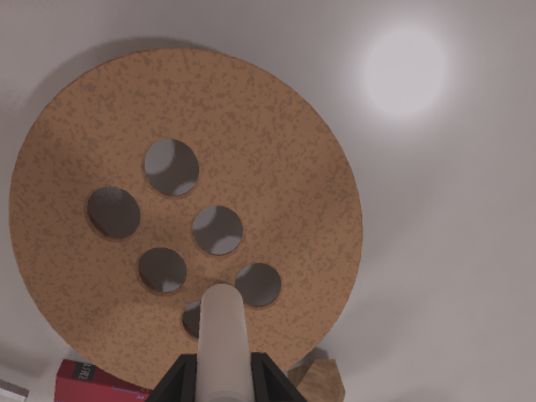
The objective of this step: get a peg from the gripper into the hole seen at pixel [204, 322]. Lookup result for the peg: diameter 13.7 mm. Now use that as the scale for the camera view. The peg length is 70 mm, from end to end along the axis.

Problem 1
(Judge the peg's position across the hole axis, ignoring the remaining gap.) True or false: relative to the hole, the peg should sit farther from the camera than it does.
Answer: True

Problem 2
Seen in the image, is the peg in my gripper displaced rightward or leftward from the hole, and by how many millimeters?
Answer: Rightward, 5.7 mm

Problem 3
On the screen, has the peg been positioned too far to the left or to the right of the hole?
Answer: It has been positioned too far to the right.

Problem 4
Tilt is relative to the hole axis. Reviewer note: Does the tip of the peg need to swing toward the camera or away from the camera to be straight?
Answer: The tip needs to swing 5° toward the camera.
